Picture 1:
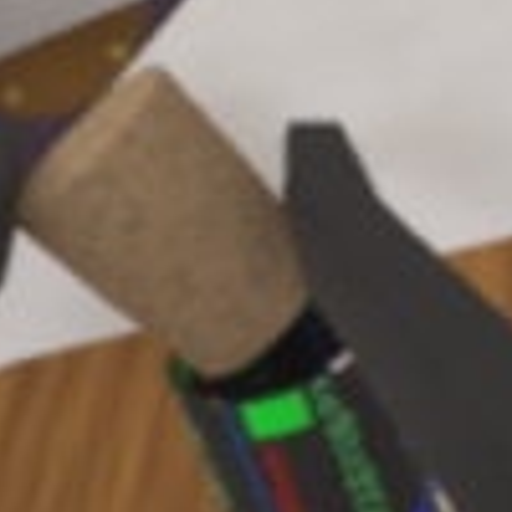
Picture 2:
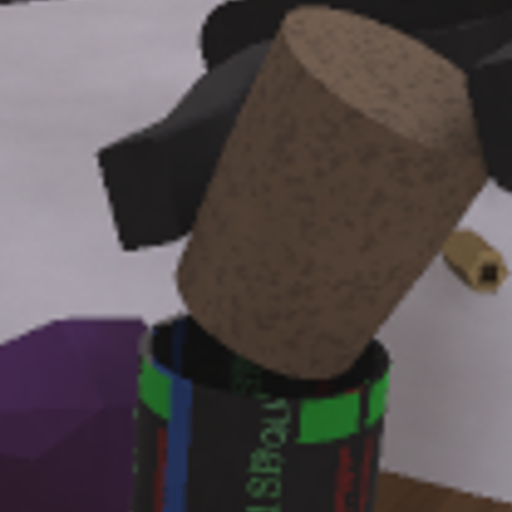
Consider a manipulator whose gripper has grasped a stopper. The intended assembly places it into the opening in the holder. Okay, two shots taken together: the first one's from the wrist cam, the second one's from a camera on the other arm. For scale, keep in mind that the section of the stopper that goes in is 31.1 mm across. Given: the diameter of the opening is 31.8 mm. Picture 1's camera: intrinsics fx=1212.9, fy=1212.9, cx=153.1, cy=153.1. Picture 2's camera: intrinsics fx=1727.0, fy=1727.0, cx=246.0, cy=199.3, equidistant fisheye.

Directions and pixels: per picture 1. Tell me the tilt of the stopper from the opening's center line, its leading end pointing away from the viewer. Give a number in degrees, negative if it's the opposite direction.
-6
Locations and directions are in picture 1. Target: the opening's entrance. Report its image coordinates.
(267, 337)
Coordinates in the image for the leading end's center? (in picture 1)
(257, 307)
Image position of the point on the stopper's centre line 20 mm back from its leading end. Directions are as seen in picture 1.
(169, 223)
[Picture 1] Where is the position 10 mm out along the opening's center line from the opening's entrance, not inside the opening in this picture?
(247, 285)
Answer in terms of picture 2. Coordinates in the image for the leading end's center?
(266, 311)
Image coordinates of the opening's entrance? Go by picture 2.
(265, 350)
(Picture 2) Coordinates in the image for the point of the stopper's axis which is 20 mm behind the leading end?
(333, 195)
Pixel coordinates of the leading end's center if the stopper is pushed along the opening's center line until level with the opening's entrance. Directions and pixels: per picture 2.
(263, 350)
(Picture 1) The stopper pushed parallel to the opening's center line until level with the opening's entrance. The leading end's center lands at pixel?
(269, 337)
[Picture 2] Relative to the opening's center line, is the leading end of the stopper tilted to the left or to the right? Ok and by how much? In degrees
left, 22 degrees
